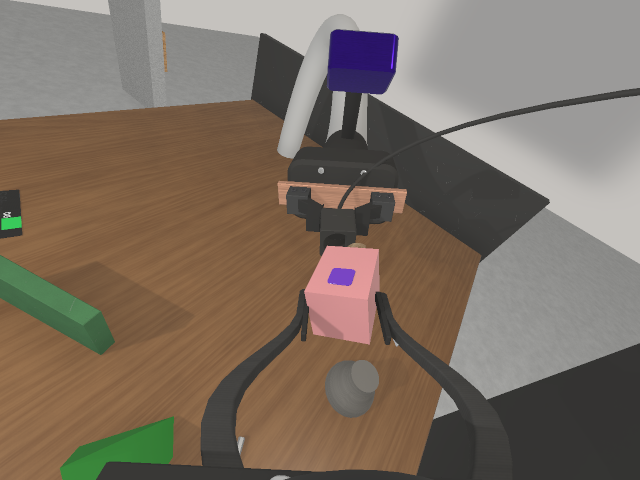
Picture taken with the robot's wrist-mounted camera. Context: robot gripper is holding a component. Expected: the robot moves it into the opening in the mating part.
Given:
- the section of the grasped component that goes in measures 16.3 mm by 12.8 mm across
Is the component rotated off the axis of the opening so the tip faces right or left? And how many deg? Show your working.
Tip at x=358, y=253
50 mm back along its center line: x=338, y=316
If it were straight, that would be at x=366, y=329
The difference has a component of 27.3 px left
At about 2.19 px/mm, that's 27.3 / 2.19 = 12.5 mm
Its tail end leans asin(12.5 / 50) = 14° that way, so its tip points right
Final answer: Right, 14°

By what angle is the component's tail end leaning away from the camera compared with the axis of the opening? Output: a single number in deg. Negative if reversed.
-9

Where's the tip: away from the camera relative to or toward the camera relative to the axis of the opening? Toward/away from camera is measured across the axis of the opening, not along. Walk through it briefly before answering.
Tip at x=358, y=253, opening at x=337, y=244
Gap along the axis ≈ 12.1 mm
Pushed straight in, it lands at x=357, y=240
Its miss has a component of 3.1 px toward the camera
Scale that way ≈ 1.15 px/mm
Offset = 3.1 / 1.15 = 2.7 mm
Final answer: Toward

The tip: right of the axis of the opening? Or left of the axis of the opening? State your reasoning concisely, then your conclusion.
Tip at x=358, y=253, opening at x=337, y=244
Gap along the axis ≈ 12.1 mm
Pushed straight in, it lands at x=357, y=240
Its miss has a component of 20.1 px right
Scale that way ≈ 1.56 px/mm
Offset = 20.1 / 1.56 = 12.9 mm
Final answer: Right

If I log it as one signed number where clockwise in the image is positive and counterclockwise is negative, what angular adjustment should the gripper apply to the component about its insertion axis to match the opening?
10°

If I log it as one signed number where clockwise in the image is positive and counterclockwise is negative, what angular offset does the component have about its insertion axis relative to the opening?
-10°

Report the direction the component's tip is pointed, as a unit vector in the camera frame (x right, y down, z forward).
[0.30, -0.54, 0.79]

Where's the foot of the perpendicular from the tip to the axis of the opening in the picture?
x=337, y=257
